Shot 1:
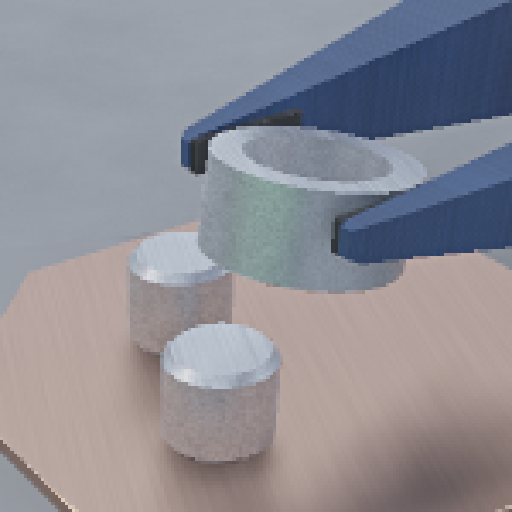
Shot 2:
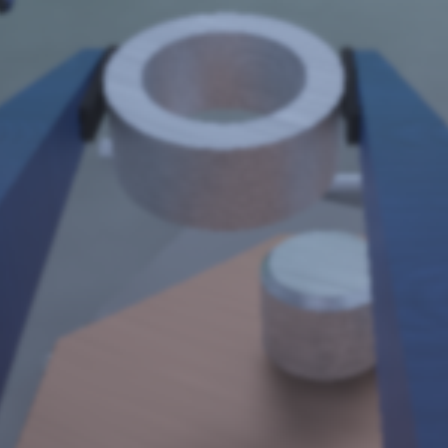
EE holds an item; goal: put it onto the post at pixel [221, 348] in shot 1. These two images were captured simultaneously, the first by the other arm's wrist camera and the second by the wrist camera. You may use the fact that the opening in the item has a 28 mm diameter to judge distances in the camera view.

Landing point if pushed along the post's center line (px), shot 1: (290, 377)
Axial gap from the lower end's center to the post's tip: 26.6 mm
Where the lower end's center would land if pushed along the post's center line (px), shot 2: (231, 274)
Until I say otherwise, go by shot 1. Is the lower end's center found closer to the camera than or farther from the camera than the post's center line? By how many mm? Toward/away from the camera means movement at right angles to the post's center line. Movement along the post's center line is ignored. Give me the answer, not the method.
11.2 mm closer
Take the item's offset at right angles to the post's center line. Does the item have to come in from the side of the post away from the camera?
No
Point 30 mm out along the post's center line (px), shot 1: (226, 209)
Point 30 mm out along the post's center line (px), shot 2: (327, 127)
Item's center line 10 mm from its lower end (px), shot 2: (224, 110)
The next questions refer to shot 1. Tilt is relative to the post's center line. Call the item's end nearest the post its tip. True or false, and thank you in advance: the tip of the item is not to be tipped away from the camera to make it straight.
False
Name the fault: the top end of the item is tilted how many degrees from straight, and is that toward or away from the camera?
7.0 degrees away from the camera
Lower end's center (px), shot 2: (226, 155)
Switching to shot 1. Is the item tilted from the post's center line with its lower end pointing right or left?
Left
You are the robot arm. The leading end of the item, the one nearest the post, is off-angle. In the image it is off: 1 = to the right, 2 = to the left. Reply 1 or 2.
2
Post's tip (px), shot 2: (325, 262)
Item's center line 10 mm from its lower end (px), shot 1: (309, 199)
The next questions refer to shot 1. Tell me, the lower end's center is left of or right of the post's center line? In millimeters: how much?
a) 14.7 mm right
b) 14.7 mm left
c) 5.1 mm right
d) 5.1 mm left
a
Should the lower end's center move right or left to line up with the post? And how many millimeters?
14.7 mm left
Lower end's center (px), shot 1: (299, 253)
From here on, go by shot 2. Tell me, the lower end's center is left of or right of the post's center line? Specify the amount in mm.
18.1 mm left
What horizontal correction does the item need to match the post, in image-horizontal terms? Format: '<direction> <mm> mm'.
right 18.1 mm
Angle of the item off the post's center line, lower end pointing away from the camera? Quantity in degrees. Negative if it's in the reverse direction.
9.3
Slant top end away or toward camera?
away
